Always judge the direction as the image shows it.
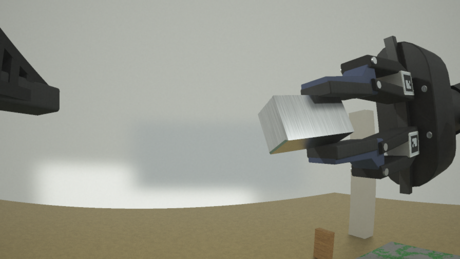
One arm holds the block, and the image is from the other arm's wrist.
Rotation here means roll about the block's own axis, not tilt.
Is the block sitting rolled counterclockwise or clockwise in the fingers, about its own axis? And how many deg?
22° counterclockwise
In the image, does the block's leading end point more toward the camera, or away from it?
Toward
